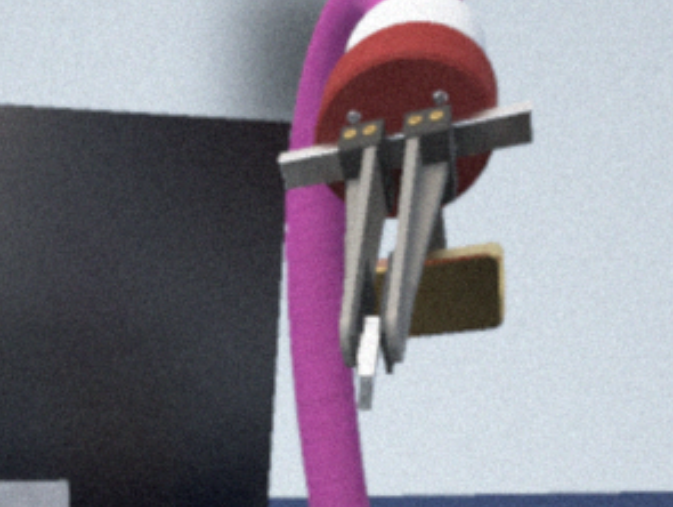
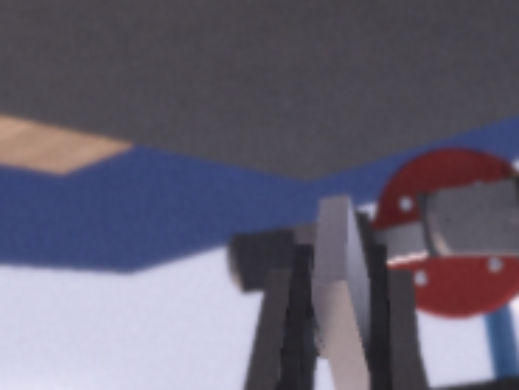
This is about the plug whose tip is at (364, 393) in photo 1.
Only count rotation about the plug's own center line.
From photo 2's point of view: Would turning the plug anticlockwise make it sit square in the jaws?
No
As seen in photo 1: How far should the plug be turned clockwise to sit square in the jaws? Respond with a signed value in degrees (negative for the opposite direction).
-11
